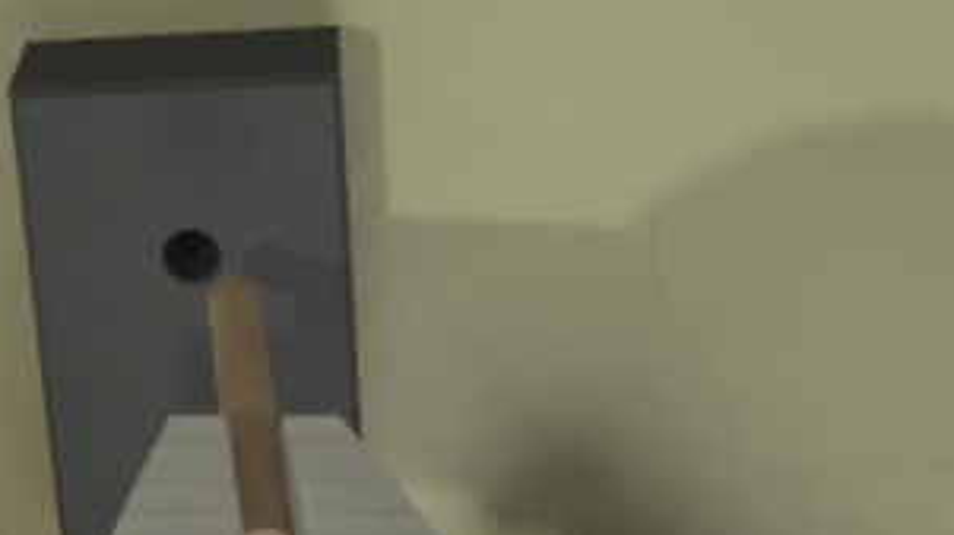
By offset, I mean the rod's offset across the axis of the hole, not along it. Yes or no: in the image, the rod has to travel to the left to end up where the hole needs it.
Yes
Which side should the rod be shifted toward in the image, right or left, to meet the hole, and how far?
Left, 4 mm
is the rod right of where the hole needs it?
yes
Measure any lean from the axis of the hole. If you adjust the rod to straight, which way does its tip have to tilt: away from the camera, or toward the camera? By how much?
Away from the camera, 3 degrees
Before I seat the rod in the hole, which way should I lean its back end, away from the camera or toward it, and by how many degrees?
Toward the camera, by 3 degrees.
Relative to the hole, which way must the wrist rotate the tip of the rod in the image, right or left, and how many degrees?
Right, 6 degrees
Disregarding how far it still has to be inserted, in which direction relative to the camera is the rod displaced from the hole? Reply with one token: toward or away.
toward
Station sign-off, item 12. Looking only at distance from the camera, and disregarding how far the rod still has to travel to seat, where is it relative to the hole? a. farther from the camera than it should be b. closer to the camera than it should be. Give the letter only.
b
